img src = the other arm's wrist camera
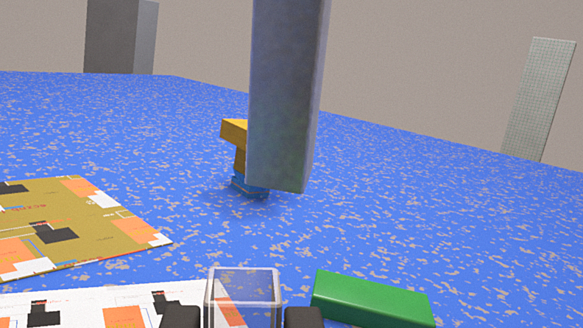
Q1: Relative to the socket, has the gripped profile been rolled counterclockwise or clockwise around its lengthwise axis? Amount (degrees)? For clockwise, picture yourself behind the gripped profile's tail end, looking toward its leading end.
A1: Clockwise, 15°
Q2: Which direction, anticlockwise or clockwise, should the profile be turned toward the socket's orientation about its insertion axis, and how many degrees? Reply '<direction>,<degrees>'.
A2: anticlockwise,15
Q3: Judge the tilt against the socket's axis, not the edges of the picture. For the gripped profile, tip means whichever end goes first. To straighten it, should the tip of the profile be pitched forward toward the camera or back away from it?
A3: The tip should be pitched forward toward the camera.
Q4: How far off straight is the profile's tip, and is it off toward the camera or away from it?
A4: 13°, away from the camera
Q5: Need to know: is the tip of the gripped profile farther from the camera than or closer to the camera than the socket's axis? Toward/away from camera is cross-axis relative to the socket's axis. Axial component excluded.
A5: Closer
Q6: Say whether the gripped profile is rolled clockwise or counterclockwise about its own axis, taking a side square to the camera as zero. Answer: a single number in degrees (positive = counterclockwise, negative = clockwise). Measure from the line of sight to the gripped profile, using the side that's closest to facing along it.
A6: -10
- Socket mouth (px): (243, 284)
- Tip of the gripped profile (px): (279, 175)
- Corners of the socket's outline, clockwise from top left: (214, 268), (272, 269), (275, 301), (209, 300)
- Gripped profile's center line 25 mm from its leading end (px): (291, 28)
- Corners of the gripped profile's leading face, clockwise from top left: (259, 157), (312, 166), (303, 195), (243, 184)
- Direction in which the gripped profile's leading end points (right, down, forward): [-0.05, 0.89, 0.46]
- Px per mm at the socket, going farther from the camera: 2.8
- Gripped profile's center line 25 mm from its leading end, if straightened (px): (285, 24)
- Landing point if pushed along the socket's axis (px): (275, 289)
